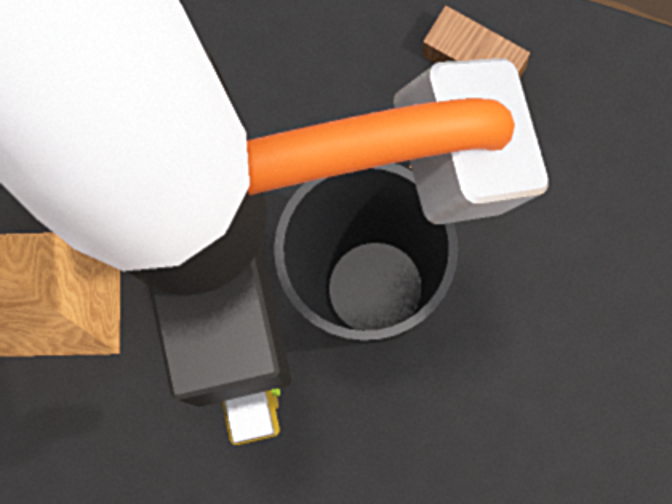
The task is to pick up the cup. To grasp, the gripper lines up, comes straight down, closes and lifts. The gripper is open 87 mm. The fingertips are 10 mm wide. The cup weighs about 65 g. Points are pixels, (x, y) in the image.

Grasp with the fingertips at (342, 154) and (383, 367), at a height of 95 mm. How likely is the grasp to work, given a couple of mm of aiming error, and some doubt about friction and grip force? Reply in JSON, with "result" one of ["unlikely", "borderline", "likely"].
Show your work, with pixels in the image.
Way in: clear.
The fingers overlap it by 8 mm from their tips.
Width at the pads: 70 mm
Once gripped, the pads press on it head-on.
Weight: about 65 g
Center of mass: (371, 271), 3 mm horizontally from the middle of where it's gripped
The pads can hold that.
Answer: {"result": "likely"}
